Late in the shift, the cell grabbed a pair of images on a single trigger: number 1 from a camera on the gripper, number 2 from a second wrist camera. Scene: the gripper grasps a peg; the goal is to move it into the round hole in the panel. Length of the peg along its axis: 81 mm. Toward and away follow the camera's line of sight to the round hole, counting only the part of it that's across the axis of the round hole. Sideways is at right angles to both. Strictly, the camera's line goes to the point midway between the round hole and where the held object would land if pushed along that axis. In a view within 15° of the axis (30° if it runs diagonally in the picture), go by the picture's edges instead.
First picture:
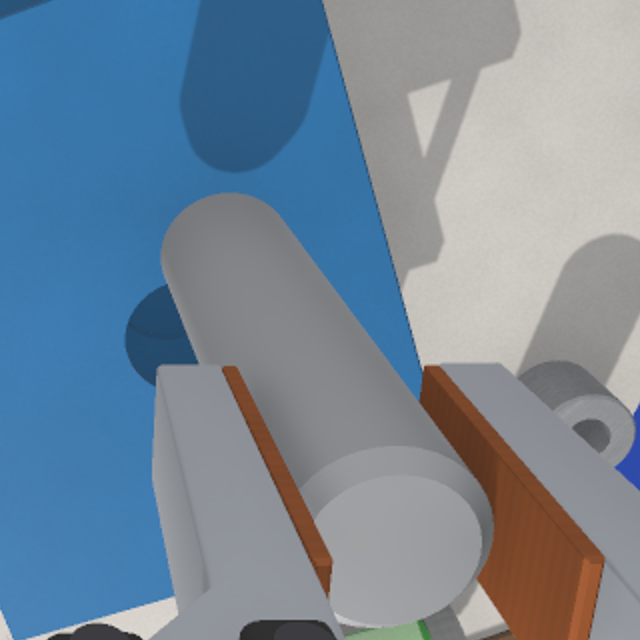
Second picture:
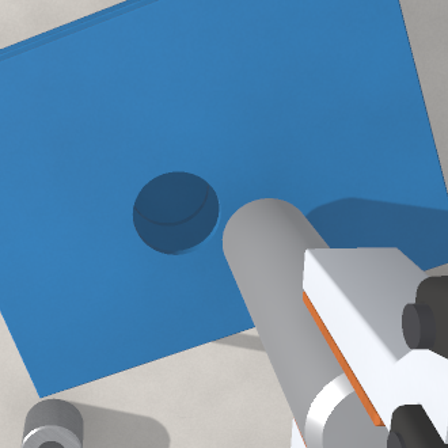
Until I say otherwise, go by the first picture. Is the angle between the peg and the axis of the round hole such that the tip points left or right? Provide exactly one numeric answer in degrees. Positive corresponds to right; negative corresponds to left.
0.0

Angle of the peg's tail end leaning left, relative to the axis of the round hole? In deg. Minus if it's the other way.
0.0

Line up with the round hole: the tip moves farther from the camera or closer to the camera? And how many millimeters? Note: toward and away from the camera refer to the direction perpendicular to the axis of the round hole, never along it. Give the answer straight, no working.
17 mm farther

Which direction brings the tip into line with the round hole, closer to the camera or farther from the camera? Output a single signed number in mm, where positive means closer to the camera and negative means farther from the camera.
-17

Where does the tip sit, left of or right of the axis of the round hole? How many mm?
12 mm right

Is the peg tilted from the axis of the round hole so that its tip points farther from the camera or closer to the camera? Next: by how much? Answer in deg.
0.0°
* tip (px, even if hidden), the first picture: (223, 249)
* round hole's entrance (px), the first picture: (187, 337)
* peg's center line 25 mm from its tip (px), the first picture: (258, 312)
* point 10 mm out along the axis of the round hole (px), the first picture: (197, 363)
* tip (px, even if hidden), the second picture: (264, 237)
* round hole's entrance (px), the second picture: (176, 214)
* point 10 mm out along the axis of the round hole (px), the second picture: (180, 227)
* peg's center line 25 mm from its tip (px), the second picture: (288, 278)
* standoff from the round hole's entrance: 9 mm
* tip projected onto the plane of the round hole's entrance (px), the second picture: (256, 224)
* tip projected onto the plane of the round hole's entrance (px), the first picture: (212, 230)

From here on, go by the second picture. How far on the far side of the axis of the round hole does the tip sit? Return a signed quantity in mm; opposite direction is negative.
12

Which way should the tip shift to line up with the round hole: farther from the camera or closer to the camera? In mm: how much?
12 mm closer
